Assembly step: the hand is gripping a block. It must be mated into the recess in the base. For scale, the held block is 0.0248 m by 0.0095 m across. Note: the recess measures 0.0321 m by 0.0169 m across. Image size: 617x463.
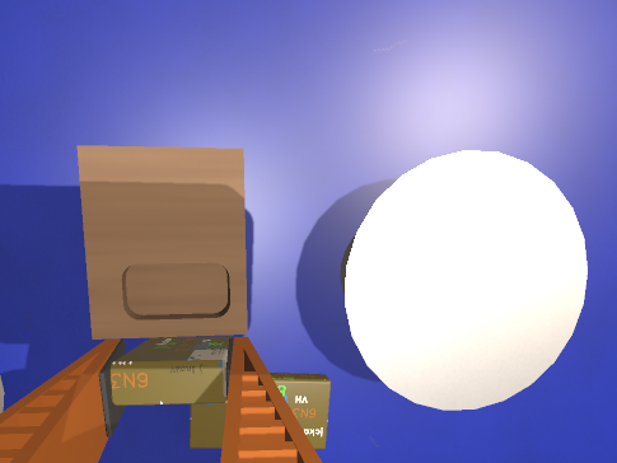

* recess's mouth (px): [177, 291]
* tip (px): [192, 352]
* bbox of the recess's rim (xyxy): [120, 262, 230, 320]
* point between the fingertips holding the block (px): [179, 367]
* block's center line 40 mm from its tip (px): [172, 377]
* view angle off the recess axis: 5 degrees
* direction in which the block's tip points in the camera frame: [-0.05, -0.16, 0.99]
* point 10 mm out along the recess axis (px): [176, 294]

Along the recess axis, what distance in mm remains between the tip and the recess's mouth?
Hard to tell when looking along the axis: about 0 to 20 mm. A side view would help.
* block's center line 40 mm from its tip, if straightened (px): [193, 387]
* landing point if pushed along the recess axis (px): [191, 345]
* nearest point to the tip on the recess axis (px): [176, 295]

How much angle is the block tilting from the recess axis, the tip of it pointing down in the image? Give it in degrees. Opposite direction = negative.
3

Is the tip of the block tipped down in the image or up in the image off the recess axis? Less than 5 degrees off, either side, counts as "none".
none

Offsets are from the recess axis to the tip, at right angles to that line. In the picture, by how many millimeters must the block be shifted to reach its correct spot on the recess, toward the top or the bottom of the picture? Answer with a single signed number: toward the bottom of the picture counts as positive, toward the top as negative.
-16.9 mm

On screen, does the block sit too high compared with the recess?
No
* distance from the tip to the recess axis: 17.3 mm
